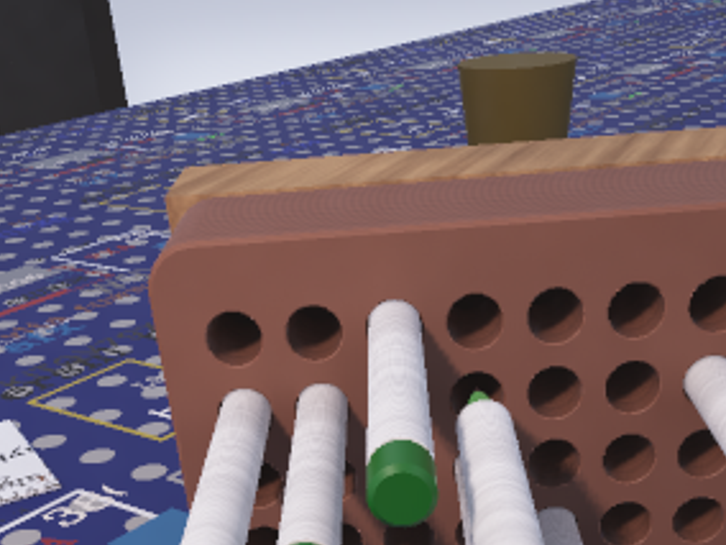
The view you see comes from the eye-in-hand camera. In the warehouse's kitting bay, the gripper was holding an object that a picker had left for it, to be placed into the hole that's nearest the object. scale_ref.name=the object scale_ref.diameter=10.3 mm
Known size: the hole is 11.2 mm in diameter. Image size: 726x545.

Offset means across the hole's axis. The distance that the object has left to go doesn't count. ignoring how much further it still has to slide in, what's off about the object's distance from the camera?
it's too close

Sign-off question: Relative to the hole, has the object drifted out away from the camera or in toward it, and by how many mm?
In toward the camera, 5 mm

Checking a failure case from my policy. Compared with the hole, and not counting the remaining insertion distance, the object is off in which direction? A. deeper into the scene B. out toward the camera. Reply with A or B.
B
